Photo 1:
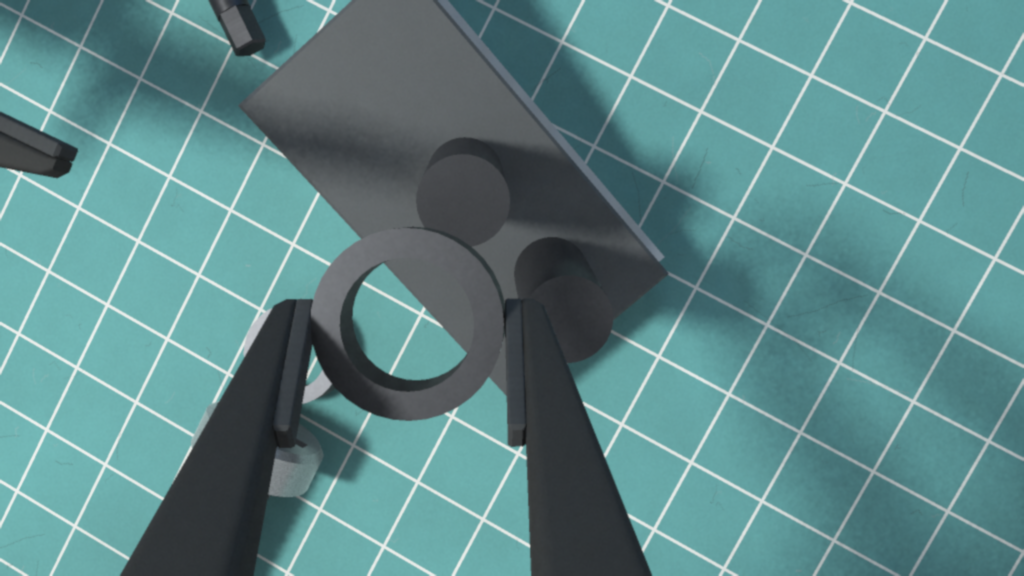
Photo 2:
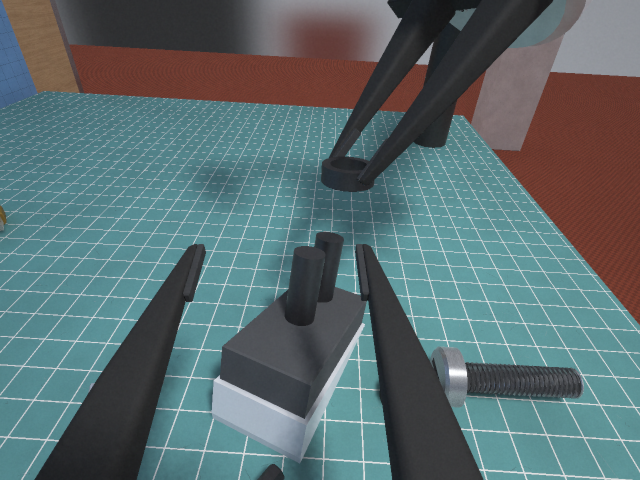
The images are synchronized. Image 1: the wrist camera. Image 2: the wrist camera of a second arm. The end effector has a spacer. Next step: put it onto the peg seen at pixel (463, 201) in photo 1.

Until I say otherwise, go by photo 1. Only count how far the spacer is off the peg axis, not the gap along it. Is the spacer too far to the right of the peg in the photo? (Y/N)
N
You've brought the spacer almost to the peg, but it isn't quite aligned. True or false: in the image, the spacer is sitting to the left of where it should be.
True
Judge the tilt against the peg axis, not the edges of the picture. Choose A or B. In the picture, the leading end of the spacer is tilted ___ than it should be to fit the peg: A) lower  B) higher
A
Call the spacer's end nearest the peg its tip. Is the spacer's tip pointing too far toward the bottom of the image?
Yes
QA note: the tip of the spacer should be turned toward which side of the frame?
Left
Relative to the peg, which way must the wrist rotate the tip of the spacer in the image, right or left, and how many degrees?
Left, 4 degrees
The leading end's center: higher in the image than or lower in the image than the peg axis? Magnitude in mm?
10.7 mm lower
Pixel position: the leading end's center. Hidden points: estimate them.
(415, 317)
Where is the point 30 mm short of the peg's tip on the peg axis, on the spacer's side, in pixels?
(460, 230)
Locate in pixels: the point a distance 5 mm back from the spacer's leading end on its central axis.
(410, 321)
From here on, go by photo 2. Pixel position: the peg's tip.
(309, 252)
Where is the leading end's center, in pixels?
(347, 182)
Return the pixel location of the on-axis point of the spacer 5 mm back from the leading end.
(348, 172)
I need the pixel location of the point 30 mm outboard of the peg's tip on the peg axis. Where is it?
(318, 196)
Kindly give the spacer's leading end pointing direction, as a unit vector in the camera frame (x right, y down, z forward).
[-0.05, 0.87, 0.48]
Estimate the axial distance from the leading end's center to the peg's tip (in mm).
39.3
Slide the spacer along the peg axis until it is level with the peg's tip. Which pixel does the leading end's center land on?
(333, 256)
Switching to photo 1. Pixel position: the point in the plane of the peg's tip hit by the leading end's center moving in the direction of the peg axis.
(428, 260)
